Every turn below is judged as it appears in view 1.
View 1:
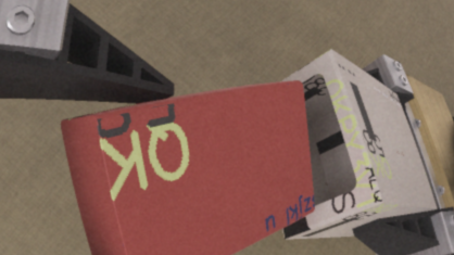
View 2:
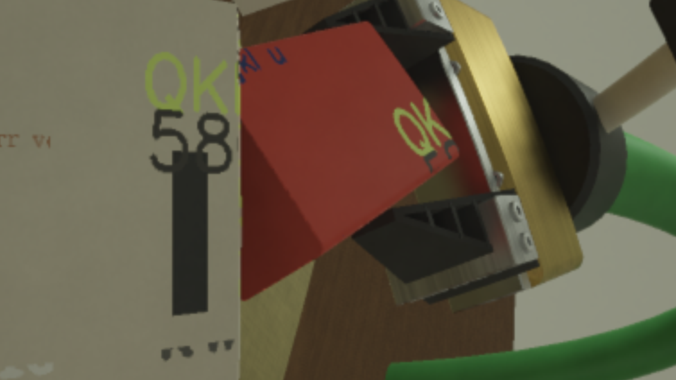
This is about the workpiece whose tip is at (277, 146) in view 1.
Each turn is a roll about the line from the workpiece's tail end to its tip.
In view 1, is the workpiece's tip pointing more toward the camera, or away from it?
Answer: away
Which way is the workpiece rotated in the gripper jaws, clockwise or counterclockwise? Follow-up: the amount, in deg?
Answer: clockwise, 6.6 deg
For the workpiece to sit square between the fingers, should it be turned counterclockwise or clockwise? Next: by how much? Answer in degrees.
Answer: counterclockwise, 6.6 deg
